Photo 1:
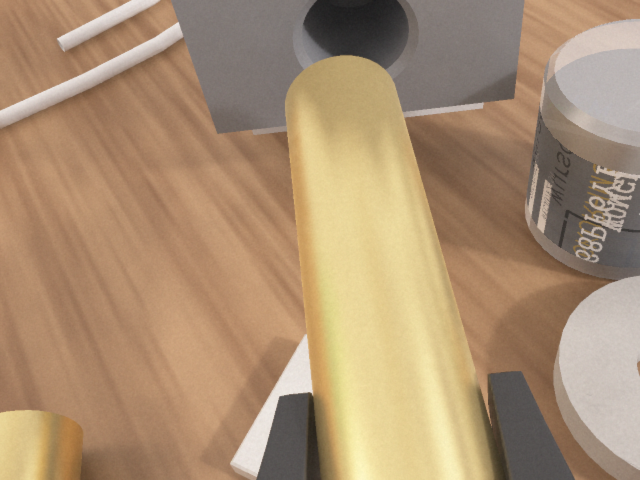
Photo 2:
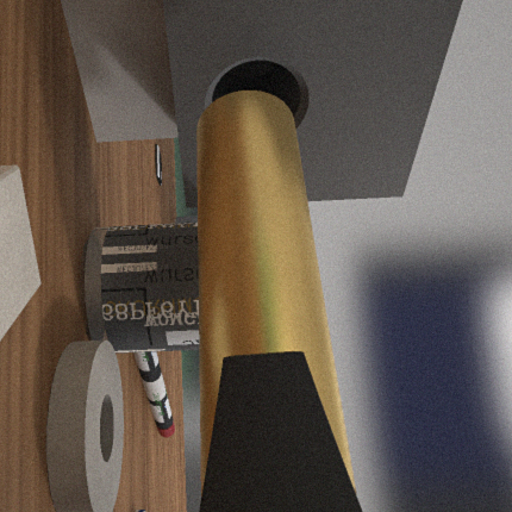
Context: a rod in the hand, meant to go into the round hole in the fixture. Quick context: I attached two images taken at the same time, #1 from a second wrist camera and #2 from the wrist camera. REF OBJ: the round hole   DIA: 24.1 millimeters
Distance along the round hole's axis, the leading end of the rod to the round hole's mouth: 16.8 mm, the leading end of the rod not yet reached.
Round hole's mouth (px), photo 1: (355, 39)
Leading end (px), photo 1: (341, 104)
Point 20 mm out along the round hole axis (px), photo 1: (359, 95)
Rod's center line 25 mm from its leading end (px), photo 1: (356, 187)
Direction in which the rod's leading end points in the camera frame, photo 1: [-0.10, -0.76, 0.65]
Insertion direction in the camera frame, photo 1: [-0.01, -0.77, 0.64]
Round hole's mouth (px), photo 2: (256, 105)
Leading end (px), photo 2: (245, 131)
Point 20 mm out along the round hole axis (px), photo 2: (262, 152)
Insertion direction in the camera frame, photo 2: [-0.01, -0.77, 0.64]
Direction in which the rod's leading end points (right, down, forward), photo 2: [-0.01, -0.82, 0.57]
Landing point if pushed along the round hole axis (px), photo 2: (241, 92)
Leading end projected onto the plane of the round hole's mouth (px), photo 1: (339, 57)
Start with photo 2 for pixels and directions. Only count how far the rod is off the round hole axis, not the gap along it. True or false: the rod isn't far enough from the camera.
True
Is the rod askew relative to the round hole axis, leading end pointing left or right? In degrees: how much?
0.7° right
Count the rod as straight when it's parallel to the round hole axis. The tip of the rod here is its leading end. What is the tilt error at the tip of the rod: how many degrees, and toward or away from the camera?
5.1° toward the camera
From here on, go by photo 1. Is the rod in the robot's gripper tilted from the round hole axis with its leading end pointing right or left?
Left
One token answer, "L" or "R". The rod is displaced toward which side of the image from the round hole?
L
